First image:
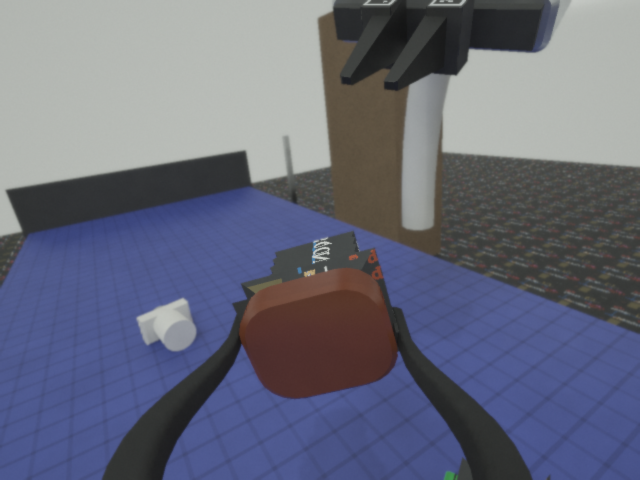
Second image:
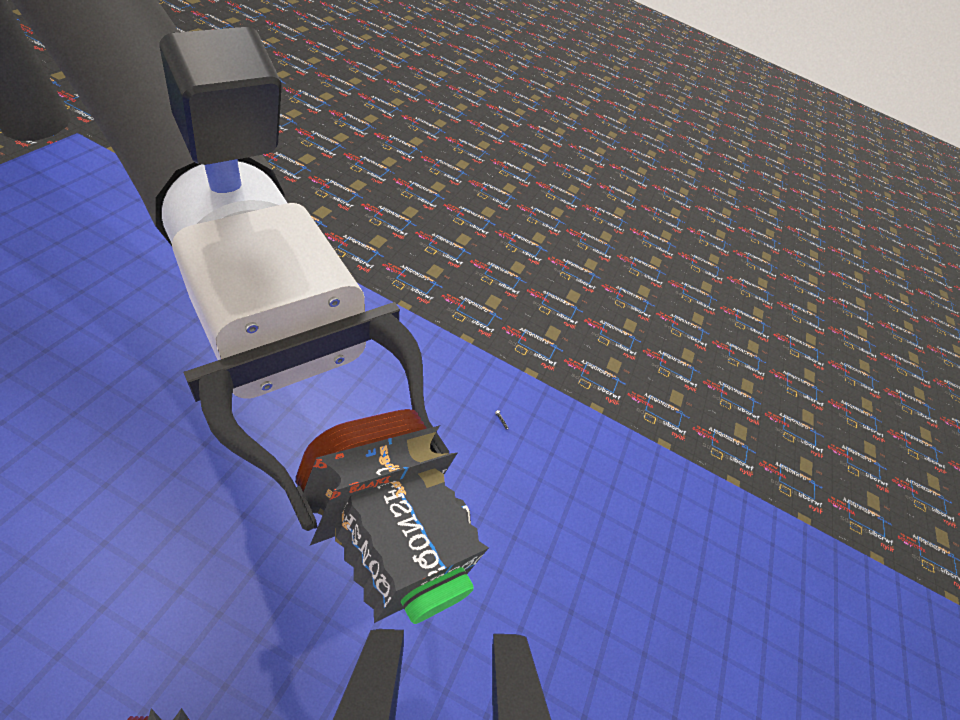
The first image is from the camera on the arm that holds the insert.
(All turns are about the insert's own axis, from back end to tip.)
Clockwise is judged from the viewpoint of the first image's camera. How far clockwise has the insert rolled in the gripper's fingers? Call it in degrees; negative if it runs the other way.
-18

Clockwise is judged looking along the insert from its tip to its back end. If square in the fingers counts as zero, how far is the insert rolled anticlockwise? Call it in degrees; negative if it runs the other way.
-18

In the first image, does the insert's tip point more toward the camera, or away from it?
away
